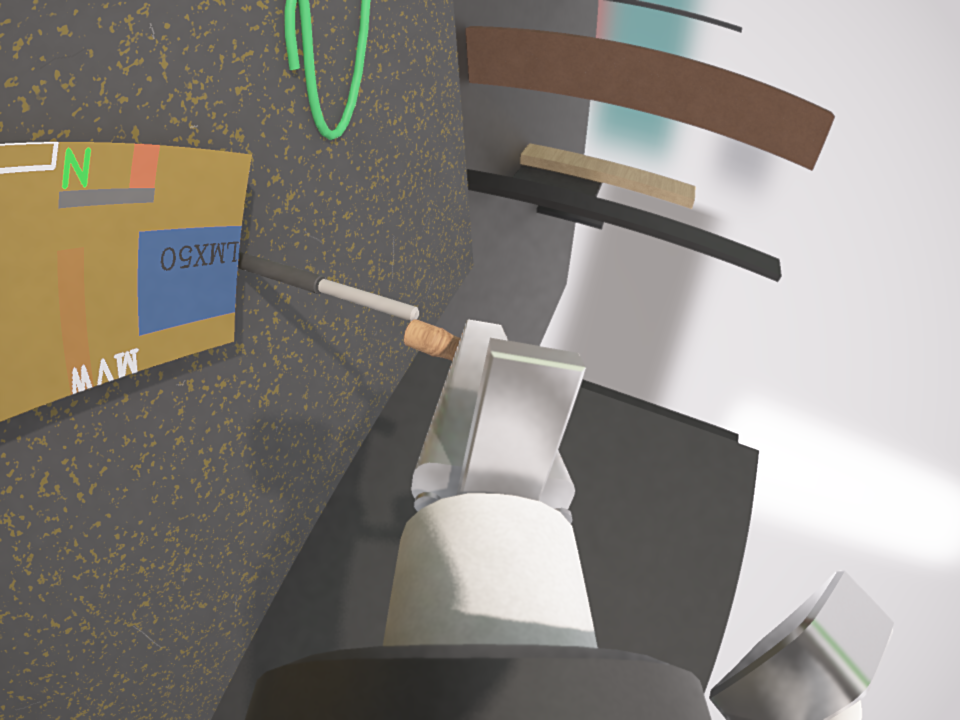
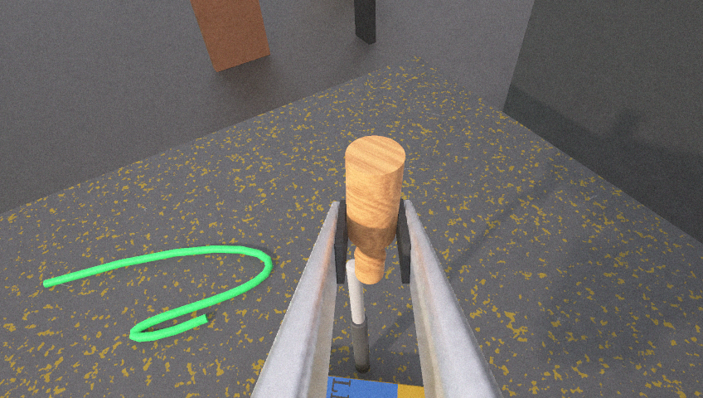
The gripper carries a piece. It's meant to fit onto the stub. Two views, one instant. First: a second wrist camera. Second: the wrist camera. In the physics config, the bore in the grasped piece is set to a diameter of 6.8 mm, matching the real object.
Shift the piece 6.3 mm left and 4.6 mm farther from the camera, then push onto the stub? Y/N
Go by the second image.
No. Swing the piece's rear end 3° left, pivoting on its leading end. Then make that move, and guide it straight on.
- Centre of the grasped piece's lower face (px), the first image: (410, 332)
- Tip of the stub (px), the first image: (416, 315)
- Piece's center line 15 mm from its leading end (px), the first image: (442, 344)
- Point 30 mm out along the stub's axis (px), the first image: (481, 336)
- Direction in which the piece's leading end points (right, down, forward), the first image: [-0.91, -0.35, 0.22]
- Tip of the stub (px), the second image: (353, 263)
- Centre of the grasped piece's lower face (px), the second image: (369, 271)
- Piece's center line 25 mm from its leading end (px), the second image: (371, 234)
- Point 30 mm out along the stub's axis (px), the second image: (349, 219)
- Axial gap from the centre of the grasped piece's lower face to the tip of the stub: 0.4 mm
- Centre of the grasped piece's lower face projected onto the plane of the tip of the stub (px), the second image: (369, 272)
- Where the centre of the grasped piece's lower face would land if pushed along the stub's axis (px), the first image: (409, 331)

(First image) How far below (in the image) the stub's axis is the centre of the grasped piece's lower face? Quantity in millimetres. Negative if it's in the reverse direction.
+7.7

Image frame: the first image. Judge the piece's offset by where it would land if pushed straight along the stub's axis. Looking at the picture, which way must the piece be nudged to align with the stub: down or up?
Up
